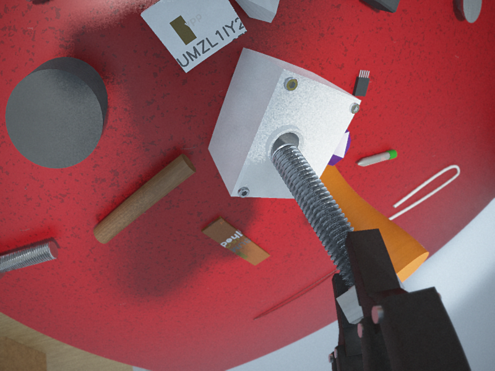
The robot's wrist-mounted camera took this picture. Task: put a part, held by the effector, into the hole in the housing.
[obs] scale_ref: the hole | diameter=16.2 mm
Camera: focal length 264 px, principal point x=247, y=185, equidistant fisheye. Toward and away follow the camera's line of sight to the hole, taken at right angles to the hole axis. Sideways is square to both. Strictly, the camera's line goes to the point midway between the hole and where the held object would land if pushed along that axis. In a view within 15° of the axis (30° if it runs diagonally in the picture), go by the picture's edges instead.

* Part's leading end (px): x=283, y=153
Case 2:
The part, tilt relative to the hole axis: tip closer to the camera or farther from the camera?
Closer
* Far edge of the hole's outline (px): x=294, y=155
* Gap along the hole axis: 1.5 mm
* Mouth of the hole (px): x=287, y=147
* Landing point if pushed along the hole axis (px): x=282, y=152
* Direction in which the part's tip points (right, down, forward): [-0.38, -0.73, 0.56]
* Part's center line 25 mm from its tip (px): x=307, y=188
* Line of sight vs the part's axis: 53.7 degrees
